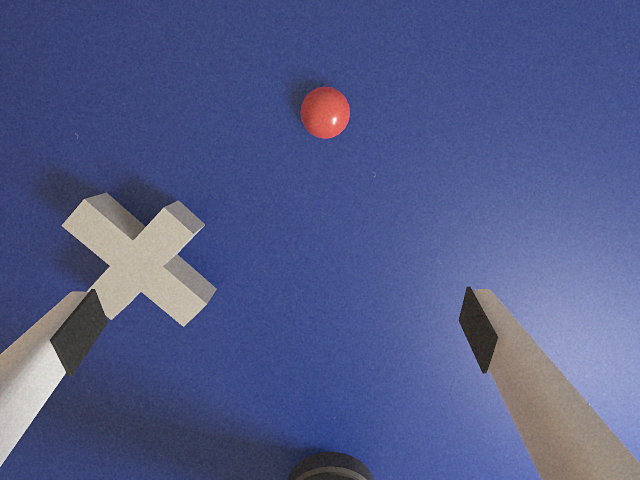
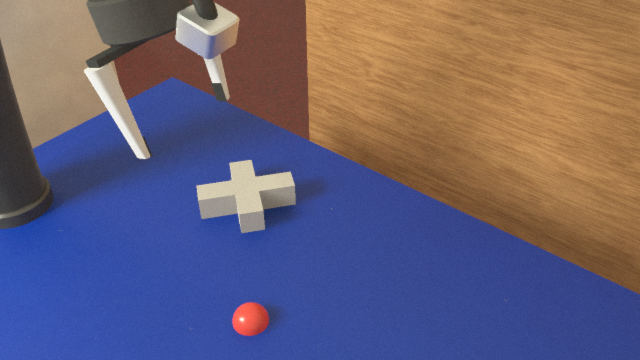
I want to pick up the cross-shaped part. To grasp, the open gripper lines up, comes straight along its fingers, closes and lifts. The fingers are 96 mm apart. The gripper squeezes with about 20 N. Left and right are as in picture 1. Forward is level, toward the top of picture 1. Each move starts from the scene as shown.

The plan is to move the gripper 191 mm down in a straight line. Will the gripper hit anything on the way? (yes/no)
no

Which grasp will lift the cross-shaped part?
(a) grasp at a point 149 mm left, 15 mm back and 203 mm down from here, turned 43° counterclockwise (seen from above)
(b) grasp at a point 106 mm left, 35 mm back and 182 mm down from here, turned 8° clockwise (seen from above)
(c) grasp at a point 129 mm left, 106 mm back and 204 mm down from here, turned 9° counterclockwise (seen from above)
(a)

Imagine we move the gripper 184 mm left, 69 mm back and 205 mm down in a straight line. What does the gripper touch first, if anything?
The cross-shaped part

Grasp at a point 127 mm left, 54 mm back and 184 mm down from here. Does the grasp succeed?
Yes.

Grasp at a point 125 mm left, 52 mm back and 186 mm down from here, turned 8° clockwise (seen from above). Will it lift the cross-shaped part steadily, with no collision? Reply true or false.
true

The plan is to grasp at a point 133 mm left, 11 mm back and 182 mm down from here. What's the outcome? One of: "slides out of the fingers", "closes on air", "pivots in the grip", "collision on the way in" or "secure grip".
slides out of the fingers

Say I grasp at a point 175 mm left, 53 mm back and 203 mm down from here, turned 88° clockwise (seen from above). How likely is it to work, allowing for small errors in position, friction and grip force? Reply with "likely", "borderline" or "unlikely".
unlikely

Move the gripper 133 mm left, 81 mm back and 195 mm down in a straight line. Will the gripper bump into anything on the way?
Yes.

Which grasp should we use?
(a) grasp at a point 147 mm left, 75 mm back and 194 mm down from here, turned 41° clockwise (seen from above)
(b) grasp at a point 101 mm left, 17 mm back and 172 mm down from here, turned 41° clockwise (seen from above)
(a)

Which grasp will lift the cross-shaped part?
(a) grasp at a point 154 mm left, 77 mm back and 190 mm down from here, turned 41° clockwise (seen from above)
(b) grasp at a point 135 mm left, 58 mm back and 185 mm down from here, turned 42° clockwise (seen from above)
(a)
